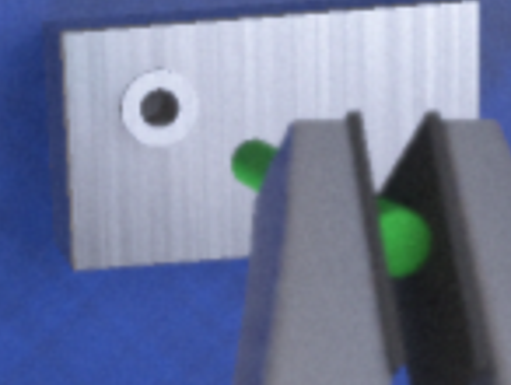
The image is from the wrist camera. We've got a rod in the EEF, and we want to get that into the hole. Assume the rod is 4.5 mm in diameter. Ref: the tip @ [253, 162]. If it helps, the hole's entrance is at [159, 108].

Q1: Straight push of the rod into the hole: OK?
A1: Yes. It's lined up and straight, so guide it straight in.

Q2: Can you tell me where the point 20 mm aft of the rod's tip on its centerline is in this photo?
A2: [317, 198]

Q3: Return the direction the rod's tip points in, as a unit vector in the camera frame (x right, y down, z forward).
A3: [-0.01, -0.21, 0.98]

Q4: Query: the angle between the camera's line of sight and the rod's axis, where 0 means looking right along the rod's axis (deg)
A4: 17.1

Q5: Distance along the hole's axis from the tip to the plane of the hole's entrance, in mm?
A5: Unclear from nearly end-on: roughly 36 to 57 mm. A side view would help.

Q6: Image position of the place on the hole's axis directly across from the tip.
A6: [253, 162]

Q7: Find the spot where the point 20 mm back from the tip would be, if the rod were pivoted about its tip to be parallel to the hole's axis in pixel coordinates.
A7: [315, 198]

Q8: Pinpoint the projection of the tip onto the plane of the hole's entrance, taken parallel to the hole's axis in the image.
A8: [159, 108]
